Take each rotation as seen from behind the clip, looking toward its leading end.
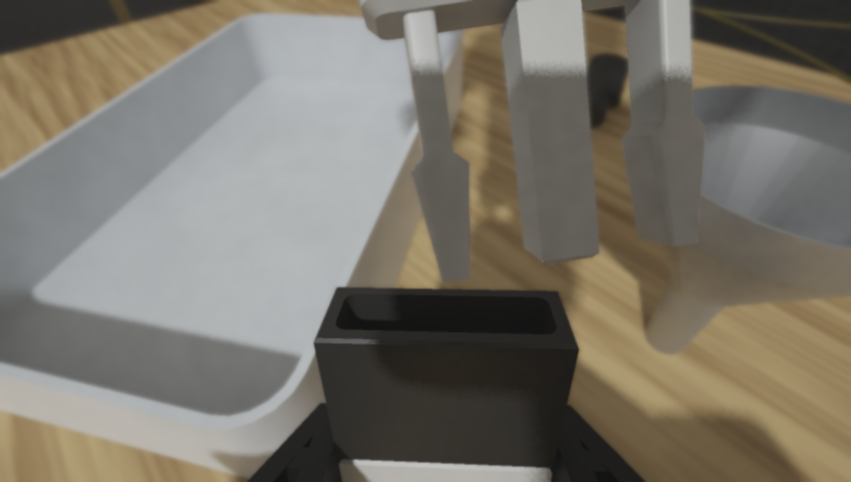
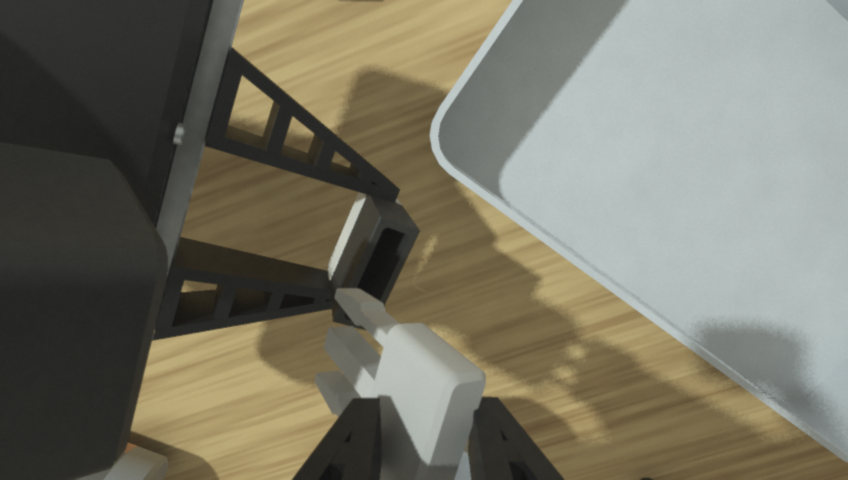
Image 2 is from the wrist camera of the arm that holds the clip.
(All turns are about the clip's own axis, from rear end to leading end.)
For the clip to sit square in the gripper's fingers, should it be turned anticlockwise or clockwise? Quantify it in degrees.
Anticlockwise, 18.6 degrees
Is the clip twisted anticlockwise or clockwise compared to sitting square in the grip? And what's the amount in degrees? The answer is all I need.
Clockwise, 18.6 degrees
